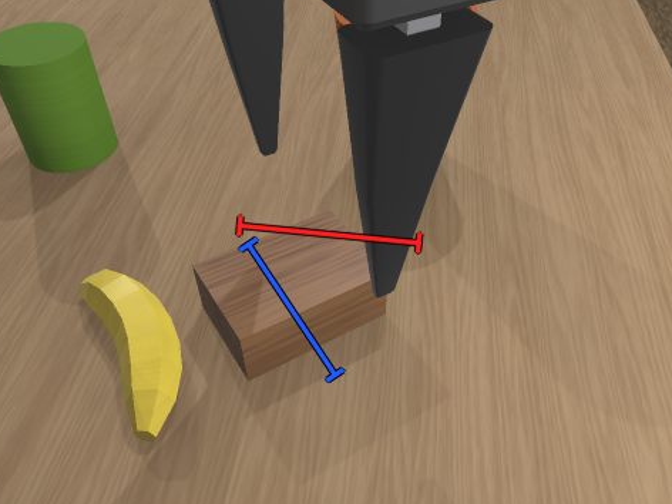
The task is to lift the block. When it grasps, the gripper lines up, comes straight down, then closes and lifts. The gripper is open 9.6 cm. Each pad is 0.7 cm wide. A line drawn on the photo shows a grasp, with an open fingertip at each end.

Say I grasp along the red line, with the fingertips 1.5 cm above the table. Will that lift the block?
No
